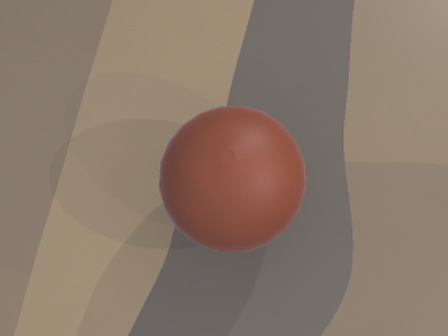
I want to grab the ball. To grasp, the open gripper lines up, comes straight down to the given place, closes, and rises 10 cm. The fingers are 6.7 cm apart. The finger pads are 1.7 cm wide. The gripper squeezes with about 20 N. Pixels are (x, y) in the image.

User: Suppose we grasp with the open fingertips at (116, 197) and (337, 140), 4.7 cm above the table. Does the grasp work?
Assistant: No.
